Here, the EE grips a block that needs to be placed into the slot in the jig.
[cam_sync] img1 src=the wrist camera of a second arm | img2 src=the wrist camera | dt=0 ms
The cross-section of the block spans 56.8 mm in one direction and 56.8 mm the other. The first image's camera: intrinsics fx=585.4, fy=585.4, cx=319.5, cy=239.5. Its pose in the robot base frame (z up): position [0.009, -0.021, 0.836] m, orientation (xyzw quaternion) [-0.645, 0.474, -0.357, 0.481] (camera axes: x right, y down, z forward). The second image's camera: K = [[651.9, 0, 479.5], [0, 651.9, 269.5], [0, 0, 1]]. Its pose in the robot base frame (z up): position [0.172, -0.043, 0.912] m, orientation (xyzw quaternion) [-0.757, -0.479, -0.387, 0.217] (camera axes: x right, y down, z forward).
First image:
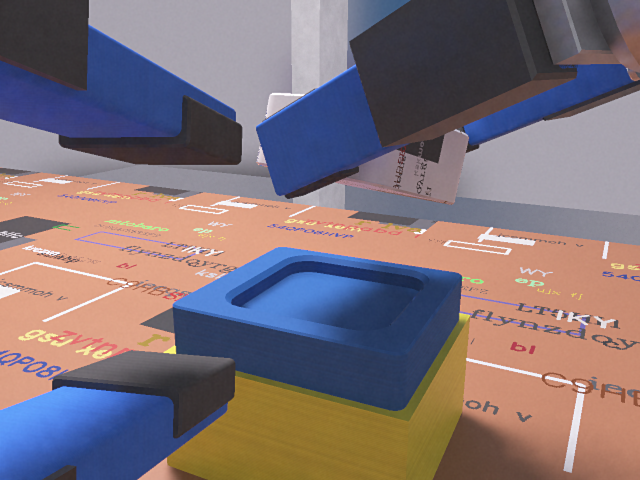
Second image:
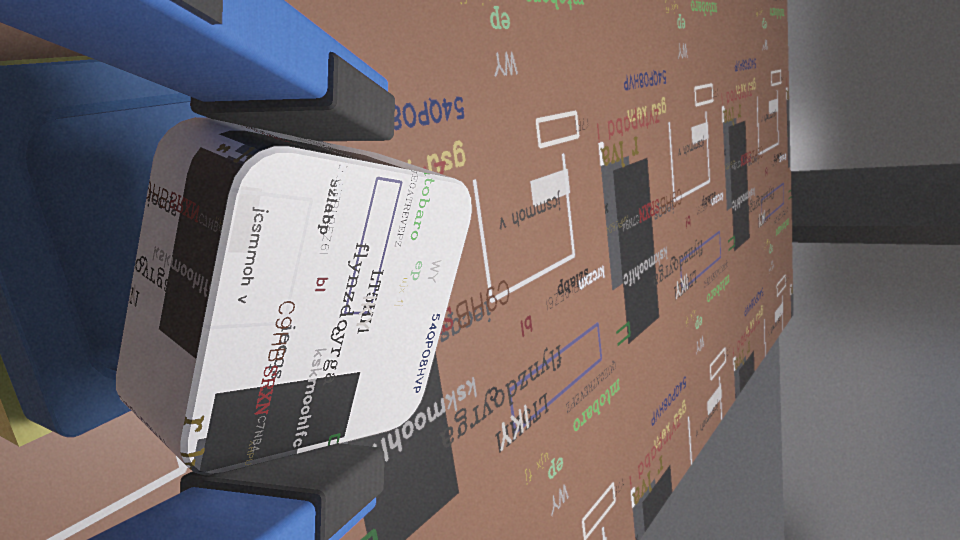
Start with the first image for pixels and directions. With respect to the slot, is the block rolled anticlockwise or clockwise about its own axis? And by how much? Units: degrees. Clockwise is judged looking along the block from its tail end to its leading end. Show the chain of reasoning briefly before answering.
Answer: Across its leading end, its midline runs from [302, 175] to [418, 196]
Matched to the slot, that would run from [289, 171] to [428, 199]
So it's rolled about 19° clockwise
=> 19 degrees clockwise

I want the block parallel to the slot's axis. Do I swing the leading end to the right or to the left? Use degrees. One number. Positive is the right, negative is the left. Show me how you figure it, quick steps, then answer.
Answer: Leading end at [355, 184]
10 mm back along its center line: [361, 157]
If it were straight, that would be at [356, 157]
The difference has a component of 5.3 px to the right
At about 2.78 px/mm, that's 5.3 / 2.78 = 1.9 mm
Its tail end leans asin(1.9 / 10) = 11° that way, so its leading end points to the left
=> +11

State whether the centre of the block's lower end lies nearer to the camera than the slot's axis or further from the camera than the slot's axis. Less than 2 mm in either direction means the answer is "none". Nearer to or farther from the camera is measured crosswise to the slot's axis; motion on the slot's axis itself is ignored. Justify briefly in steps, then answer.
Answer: The first image: leading end at [355, 184], slot at [331, 286]
The second image: leading end at [272, 270], slot at [191, 226]
Let g be the gap along the axis, d the offset away from the first image's camera, and s the offset to the right in the first image
s ≈ 8.3 mm
In the first image it looks 36.9 mm out along the axis: 0.93 g + 0.36 d - 0.01 s = 36.9
In the second image it looks 9.1 mm across the axis (down is positive): 0.78 d + 0.62 s = 9.1
Solving: g = 37.8 mm, d = 5.1 mm
=> further

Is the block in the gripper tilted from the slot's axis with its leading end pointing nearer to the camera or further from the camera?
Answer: nearer
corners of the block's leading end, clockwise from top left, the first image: [249, 162], [367, 184], [459, 206], [347, 185]
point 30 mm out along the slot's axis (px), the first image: [332, 208]
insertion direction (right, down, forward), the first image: [0.00, 0.96, 0.28]
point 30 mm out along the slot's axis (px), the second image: [263, 226]
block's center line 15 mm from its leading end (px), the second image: [315, 295]
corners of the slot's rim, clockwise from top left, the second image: [15, 122], [261, 91], [311, 297], [107, 387]
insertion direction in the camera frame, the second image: [-0.79, -0.04, 0.61]
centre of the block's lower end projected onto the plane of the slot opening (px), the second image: [179, 264]
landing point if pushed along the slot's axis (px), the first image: [353, 282]

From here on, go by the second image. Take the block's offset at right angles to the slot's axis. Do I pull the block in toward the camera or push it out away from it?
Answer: Push it out away from the camera, 2.8 mm.

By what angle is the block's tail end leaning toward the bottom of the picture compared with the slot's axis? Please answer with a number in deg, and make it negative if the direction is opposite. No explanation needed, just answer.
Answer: +16

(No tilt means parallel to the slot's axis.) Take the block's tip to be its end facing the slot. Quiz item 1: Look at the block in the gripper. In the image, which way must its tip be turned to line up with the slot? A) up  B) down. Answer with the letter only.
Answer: B
